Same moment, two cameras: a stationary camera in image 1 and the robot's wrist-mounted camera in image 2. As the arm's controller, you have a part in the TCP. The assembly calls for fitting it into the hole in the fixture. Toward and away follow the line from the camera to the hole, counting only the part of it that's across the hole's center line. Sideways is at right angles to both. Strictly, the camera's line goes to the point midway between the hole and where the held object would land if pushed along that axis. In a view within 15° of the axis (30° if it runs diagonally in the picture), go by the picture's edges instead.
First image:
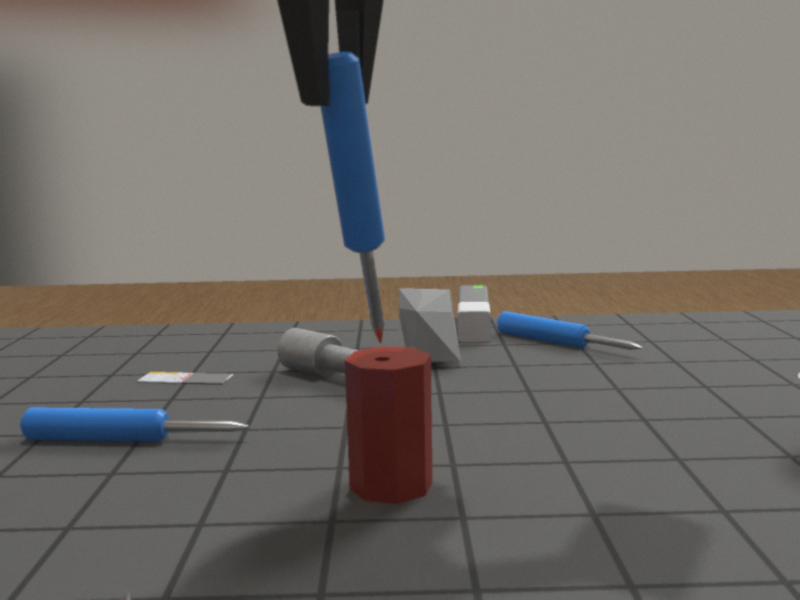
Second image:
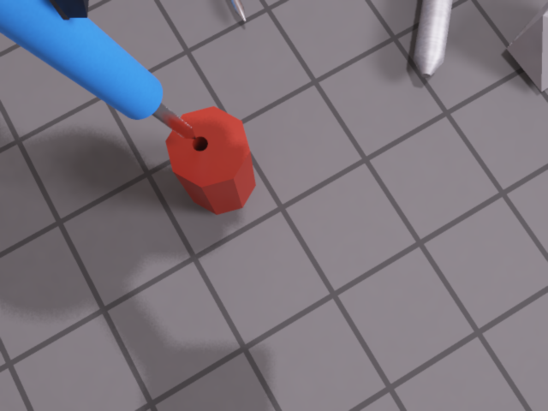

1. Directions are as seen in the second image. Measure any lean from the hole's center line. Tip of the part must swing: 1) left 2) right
1
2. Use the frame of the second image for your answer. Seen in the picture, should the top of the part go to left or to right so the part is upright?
right
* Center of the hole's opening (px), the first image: [382, 359]
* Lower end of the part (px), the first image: [380, 342]
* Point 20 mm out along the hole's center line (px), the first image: [380, 301]
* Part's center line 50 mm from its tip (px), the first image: [358, 203]
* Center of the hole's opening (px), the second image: [200, 143]
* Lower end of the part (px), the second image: [194, 138]
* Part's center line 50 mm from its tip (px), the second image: [115, 77]
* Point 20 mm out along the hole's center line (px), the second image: [191, 122]
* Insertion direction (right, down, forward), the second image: [0.01, 0.22, 0.98]
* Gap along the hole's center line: 6 mm
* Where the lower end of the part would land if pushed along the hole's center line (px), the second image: [197, 144]
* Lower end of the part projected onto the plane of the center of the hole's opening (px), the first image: [381, 359]
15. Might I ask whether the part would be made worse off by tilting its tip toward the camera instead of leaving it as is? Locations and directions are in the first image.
No
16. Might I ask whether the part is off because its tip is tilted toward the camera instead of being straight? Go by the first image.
No
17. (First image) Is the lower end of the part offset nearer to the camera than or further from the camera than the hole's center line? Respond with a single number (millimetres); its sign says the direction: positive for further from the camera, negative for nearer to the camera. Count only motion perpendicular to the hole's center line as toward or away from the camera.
-1
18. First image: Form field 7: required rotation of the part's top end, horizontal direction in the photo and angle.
Right, 7°
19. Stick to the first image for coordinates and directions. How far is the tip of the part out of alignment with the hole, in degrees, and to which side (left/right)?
7 degrees, right
